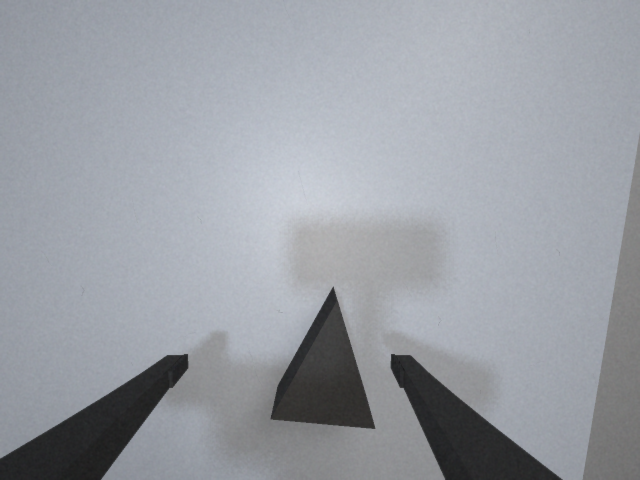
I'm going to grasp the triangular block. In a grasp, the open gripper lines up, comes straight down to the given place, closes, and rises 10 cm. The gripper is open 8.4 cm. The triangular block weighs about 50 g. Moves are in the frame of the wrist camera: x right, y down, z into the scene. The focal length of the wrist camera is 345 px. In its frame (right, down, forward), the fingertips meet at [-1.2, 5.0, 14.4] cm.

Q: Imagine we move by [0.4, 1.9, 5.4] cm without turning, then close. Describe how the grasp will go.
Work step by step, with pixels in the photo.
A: Open fingertips: [230, 360] and [377, 361]
Their height above the table: 0.5 cm
Way in: clear.
The fingers overlap it by 2.8 cm from their tips.
Width at the pads: 3.9 cm
Once gripped, the pads press on it about 25° from head-on.
Weight: about 50 g
Center of mass: [326, 368], 0.1 cm horizontally from the middle of where it's gripped
The pads can hold that.
Answer: It's held firmly, and lifts cleanly.

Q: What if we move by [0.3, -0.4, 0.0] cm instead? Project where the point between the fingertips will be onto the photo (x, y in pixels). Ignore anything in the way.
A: [297, 351]

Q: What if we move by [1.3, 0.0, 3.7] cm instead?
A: [321, 336]

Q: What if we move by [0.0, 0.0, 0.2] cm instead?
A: [290, 359]
